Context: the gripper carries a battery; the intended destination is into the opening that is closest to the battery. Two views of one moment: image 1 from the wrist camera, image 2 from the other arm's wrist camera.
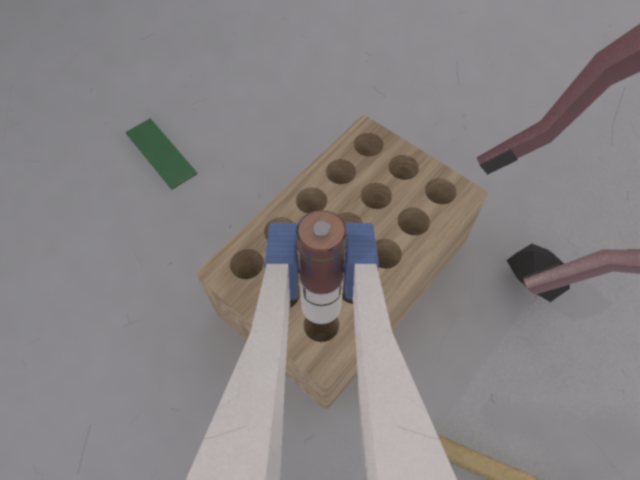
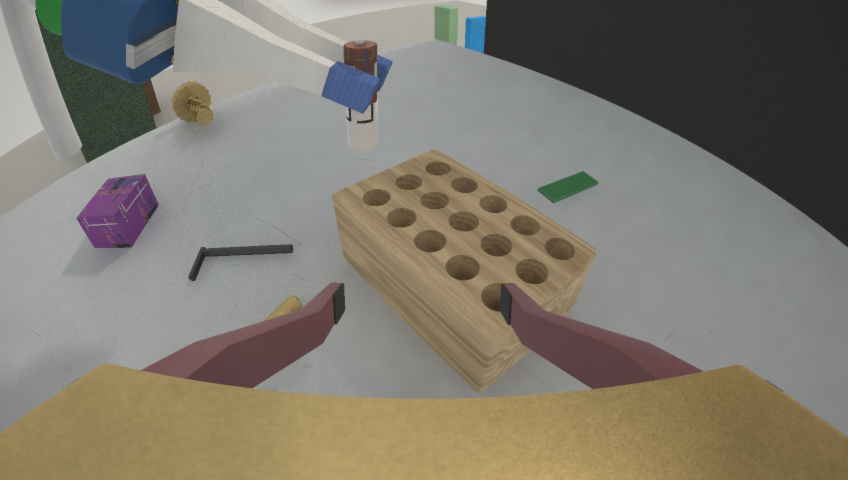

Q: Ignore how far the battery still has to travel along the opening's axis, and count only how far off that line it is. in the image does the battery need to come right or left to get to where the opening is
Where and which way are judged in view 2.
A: right
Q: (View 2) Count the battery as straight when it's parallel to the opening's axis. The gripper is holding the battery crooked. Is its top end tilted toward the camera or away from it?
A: toward
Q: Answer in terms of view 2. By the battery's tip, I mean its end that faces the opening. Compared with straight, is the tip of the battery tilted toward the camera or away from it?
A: The tip is tilted 2° away from the camera.
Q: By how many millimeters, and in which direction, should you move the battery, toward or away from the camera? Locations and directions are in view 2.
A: 1 mm toward the camera
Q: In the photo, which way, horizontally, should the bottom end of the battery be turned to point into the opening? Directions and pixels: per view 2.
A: Right
